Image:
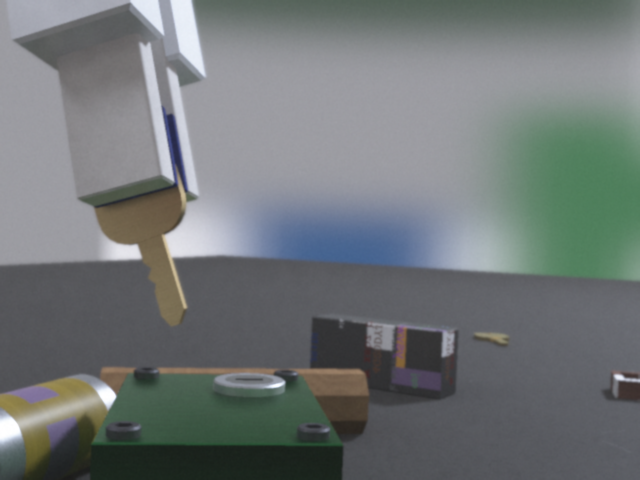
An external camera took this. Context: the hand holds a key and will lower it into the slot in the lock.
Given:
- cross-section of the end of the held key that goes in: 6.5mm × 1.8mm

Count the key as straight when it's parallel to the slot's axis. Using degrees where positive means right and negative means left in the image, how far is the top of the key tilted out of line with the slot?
-19°
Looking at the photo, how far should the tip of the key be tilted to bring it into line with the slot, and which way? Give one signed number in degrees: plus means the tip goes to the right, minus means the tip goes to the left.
-19°
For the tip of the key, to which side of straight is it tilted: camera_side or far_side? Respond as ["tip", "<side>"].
["tip", "camera_side"]
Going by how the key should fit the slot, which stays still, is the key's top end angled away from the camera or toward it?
The top end is angled 9 degrees away from the camera.
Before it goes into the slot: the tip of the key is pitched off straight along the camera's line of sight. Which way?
Toward the lens
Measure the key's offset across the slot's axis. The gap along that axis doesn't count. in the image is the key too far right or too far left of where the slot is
too far left
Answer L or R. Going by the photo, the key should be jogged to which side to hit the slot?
R
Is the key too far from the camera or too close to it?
Too close to the camera, by 20.7 mm.
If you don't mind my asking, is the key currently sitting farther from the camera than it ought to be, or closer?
closer
